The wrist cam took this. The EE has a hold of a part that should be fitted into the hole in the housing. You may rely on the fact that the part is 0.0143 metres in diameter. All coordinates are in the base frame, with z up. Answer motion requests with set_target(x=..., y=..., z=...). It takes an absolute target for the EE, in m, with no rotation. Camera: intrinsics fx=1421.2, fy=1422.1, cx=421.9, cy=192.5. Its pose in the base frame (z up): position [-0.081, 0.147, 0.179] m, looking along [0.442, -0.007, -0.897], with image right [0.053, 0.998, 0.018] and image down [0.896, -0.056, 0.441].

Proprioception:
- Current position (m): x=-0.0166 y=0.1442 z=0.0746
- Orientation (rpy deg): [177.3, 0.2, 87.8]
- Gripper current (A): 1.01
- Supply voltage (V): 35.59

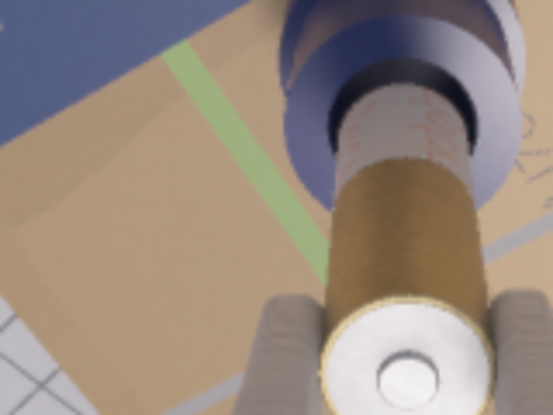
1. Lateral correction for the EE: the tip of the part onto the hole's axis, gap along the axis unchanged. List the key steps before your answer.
Now at x=-0.0166 y=0.1442 z=0.0746
Move by x=-0.0016 y=0.0001 z=0.0000
x: -0.0166 - 0.0016 = -0.0182
y: 0.1442 + 0.0001 = 0.1443
z: 0.0746 + 0.0000 = 0.0746
So: set_target(x=-0.0182, y=0.1443, z=0.0746)
